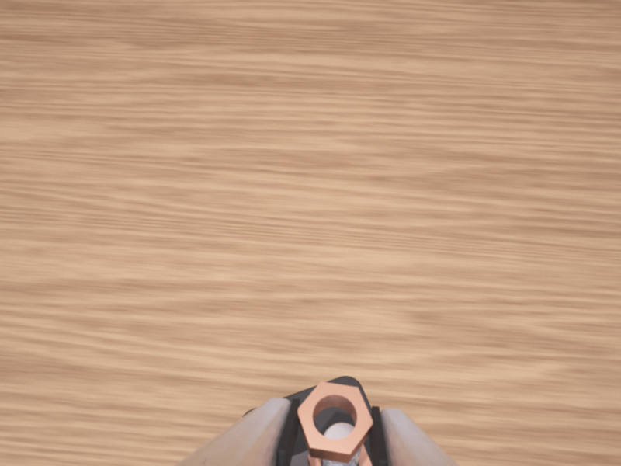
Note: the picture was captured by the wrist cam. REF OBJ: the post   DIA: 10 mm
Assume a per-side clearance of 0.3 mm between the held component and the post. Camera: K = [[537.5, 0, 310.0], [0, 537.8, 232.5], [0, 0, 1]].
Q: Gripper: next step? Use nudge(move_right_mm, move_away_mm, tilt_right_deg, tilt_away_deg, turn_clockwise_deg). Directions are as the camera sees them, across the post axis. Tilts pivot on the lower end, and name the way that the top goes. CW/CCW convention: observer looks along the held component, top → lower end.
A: nudge(2.4, -2.5, 0, 0, 0)
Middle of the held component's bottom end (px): [334, 427]
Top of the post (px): [342, 441]
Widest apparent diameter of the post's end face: 40 px
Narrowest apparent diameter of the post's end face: 38 px
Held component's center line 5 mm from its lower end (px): [334, 421]
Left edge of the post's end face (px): [323, 439]
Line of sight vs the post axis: 16 degrees
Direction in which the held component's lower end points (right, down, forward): [0.01, 0.60, 0.80]
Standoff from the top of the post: 2.2 mm
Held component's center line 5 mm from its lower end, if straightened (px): [334, 421]
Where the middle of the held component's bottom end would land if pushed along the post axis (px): [333, 430]
